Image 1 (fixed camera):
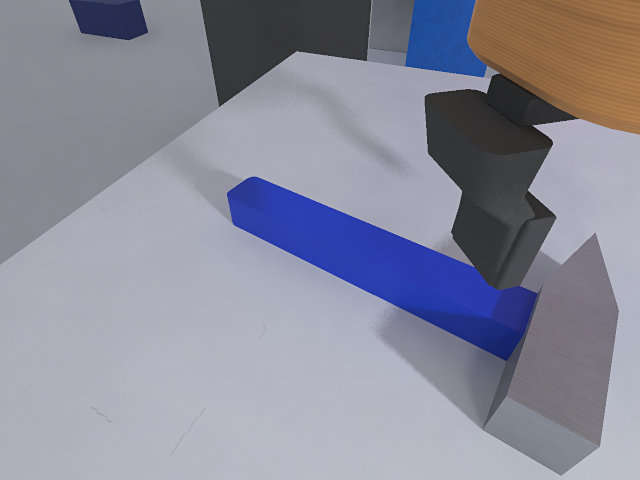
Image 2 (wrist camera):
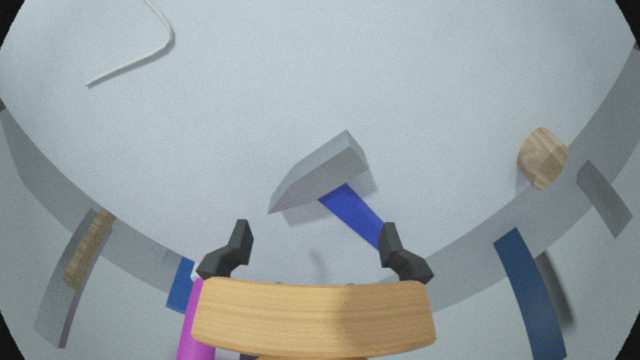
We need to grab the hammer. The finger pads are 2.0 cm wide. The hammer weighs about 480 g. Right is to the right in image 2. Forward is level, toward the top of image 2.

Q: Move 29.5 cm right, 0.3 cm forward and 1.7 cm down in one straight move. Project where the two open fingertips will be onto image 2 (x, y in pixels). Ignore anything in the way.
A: (538, 199) and (565, 197)

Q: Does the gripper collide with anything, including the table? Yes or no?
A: No

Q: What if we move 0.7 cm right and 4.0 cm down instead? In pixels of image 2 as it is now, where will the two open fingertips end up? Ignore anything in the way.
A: (270, 190) and (379, 192)

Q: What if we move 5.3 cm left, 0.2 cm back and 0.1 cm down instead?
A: (190, 225) and (303, 234)
